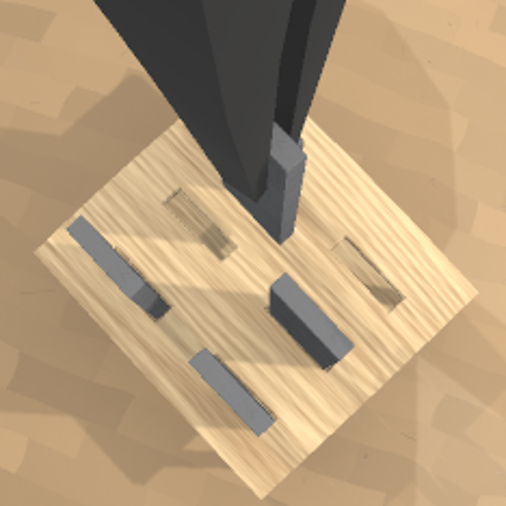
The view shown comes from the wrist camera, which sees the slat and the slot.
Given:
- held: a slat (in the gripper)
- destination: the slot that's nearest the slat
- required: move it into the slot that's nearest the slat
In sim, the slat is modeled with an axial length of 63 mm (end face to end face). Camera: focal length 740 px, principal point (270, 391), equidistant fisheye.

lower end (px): (257, 209)
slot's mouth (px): (199, 224)
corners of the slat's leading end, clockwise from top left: (222, 184), (236, 173), (293, 234), (279, 246)
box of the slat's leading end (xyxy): [222, 173, 293, 246]
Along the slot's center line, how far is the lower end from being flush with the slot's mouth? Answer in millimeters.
Hard to tell from nearly end-on: roughly 0 to 14 mm. A side view would help.
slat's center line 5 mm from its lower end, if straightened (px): (257, 203)
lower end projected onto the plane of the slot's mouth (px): (258, 219)
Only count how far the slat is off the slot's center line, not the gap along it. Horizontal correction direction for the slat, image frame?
left
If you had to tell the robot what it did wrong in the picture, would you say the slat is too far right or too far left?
I'd say it's too far right.
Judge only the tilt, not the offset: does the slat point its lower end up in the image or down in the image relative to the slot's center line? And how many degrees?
1° up
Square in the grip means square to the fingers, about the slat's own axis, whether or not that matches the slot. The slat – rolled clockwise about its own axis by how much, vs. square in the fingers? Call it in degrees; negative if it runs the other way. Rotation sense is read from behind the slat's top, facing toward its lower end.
13
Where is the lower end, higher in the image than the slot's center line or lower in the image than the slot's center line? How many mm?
1.2 mm higher
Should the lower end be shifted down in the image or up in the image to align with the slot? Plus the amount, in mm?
1.2 mm down
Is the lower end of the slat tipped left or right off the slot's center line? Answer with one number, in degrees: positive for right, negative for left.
0
